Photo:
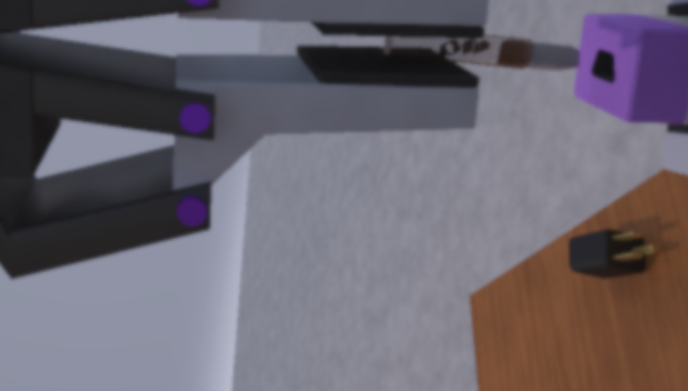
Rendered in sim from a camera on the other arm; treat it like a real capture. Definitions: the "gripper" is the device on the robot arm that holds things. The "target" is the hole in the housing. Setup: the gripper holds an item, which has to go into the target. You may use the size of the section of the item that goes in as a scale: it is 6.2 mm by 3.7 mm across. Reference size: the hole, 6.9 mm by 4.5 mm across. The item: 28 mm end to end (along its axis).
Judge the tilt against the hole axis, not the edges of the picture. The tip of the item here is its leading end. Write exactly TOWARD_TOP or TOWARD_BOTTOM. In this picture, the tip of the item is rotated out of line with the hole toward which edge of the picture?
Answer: TOWARD_BOTTOM
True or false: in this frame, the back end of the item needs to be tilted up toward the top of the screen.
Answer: False
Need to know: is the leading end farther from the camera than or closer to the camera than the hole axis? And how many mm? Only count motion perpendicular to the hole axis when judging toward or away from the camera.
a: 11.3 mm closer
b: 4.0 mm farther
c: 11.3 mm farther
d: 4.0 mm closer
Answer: d
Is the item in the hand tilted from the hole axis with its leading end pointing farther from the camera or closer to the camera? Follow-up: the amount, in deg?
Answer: Closer, 7°
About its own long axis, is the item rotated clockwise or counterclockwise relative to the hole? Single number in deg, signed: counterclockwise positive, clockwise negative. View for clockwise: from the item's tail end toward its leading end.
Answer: 16
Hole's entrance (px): (604, 65)
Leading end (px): (574, 59)
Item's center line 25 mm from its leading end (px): (405, 41)
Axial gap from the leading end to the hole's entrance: 6.4 mm
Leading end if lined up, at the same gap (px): (561, 64)
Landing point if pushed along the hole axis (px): (618, 60)
